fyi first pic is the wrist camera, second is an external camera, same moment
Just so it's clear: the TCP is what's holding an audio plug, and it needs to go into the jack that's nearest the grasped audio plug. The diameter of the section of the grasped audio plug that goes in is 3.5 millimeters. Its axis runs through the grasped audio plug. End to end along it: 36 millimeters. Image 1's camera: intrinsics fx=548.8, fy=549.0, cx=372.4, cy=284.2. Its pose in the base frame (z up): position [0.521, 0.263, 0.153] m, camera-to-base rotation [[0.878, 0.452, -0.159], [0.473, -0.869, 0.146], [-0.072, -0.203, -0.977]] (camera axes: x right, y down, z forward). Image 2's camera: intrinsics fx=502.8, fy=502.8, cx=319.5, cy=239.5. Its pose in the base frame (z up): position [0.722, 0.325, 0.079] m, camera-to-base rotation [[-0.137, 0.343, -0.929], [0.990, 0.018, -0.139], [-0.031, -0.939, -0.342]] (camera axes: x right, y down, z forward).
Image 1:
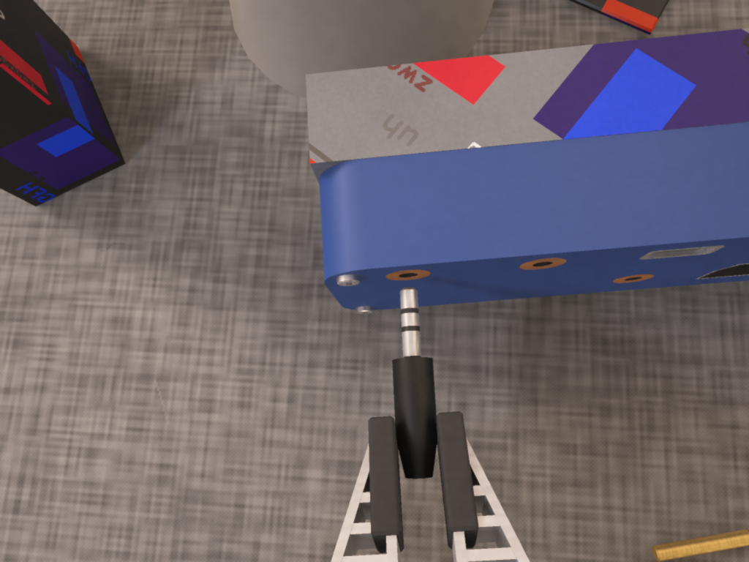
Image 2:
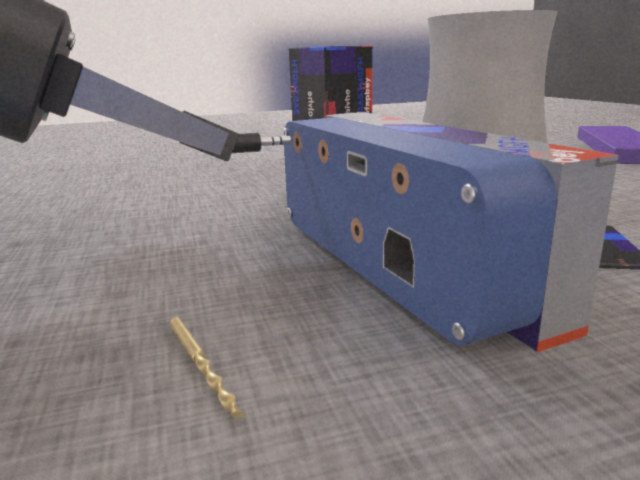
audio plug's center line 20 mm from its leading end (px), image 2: (244, 143)

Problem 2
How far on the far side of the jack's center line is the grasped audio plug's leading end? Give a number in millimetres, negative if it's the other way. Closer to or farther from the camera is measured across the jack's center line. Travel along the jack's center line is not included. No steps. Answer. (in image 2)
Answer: 0
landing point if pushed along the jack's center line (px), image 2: (297, 139)

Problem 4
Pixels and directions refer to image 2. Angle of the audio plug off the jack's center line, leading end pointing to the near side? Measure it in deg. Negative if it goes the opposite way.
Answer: 1
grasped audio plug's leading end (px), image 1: (408, 288)
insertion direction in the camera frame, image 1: [-0.07, -0.98, 0.21]
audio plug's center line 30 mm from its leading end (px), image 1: (417, 445)
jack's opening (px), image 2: (297, 142)
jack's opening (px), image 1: (408, 275)
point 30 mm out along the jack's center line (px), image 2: (229, 149)
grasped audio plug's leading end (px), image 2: (290, 140)
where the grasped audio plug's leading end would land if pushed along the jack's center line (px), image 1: (407, 273)

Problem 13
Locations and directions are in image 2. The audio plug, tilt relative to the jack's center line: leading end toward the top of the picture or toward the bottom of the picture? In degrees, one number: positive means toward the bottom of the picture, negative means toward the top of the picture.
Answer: 2

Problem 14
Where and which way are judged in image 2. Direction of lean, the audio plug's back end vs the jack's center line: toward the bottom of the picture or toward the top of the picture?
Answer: up
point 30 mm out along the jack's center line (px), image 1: (420, 428)
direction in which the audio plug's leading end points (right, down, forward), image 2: [0.92, -0.13, 0.37]

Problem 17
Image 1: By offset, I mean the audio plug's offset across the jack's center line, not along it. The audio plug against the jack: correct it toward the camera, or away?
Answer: away

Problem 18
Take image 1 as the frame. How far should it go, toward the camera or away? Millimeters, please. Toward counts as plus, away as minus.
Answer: -1 mm

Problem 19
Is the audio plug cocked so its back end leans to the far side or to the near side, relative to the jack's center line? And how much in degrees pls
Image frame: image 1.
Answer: near side, 2°

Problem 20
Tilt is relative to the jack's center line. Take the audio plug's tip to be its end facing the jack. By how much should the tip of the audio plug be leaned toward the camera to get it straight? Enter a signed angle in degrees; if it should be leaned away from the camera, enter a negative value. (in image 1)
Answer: 2°
